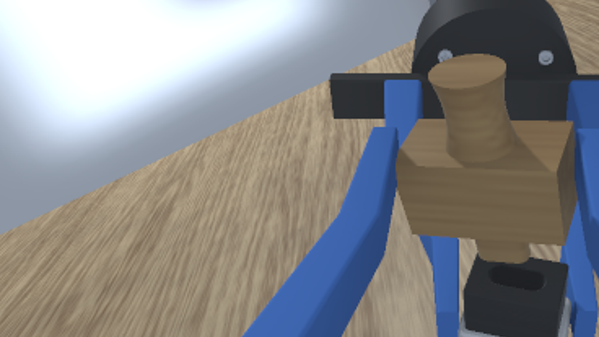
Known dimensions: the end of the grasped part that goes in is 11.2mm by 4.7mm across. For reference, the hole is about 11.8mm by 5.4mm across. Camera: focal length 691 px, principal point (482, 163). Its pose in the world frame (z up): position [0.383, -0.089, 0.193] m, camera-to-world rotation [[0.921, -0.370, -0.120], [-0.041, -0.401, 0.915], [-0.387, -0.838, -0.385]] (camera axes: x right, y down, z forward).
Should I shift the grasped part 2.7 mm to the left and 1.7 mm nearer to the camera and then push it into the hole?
No. That move goes the wrong way. Tilt the grasped part's tail end 9° to the right and 3° nearer to the camera, pivoting on its tip. Move the grasped part 2.7 mm to the right and 1.7 mm nearer to the camera. Then push it straight in.
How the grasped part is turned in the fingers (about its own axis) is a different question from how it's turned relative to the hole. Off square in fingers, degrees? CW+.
+16°
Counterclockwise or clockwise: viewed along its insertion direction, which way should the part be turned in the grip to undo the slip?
It should be turned counterclockwise in the grip.
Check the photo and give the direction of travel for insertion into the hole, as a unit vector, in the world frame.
[-0.36, 0.26, -0.90]
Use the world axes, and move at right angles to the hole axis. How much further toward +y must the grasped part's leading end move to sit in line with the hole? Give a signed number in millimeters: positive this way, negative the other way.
-1.9
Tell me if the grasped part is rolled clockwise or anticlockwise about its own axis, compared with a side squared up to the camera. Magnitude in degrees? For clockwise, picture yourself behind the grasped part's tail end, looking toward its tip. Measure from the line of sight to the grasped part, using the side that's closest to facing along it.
23° clockwise
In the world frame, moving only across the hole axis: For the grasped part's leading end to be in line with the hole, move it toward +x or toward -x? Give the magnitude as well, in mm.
2.2 mm +x
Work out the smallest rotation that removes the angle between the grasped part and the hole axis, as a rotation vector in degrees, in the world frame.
[4, 9, 1]
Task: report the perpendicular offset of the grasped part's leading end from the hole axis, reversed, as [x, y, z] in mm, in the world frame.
[2.2, -1.9, -1.4]
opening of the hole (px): (516, 277)
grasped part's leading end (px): (504, 254)
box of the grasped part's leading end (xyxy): [479, 246, 529, 263]
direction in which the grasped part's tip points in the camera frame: [0.17, 0.80, 0.57]
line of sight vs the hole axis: 42°
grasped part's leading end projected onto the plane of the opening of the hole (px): (504, 270)
